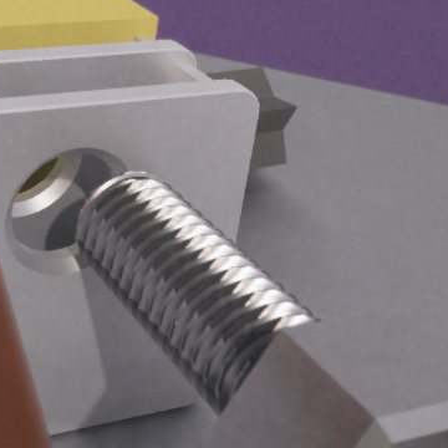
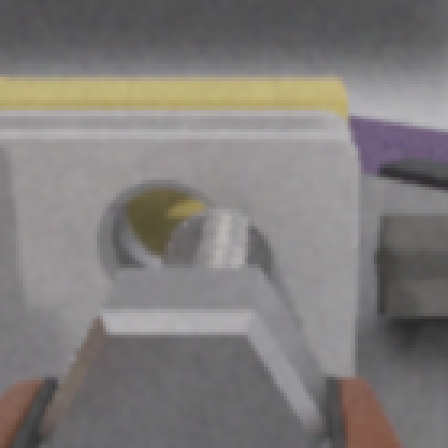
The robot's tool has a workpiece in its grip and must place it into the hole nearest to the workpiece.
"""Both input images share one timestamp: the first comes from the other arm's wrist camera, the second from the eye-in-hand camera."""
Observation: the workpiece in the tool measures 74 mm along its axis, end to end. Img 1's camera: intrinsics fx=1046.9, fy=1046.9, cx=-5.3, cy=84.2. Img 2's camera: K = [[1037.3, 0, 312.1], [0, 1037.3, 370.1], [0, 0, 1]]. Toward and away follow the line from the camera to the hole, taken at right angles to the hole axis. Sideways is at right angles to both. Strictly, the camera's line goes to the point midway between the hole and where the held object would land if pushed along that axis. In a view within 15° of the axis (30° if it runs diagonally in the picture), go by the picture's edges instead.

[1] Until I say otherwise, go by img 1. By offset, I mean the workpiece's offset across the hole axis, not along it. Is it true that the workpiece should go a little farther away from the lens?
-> No
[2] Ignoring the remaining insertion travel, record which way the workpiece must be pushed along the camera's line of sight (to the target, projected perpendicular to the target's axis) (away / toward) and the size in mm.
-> Toward, 9 mm
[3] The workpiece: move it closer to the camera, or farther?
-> Closer
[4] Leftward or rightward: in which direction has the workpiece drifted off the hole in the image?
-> Rightward
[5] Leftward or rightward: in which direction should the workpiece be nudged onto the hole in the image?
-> Leftward
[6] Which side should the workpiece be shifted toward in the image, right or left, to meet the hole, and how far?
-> Left, 6 mm
